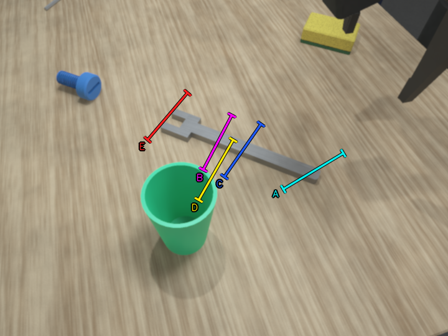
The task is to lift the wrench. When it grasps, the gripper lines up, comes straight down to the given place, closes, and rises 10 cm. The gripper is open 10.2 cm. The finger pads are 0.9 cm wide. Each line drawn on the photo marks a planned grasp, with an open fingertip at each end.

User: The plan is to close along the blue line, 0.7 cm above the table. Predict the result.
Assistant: It's held firmly, and lifts cleanly.
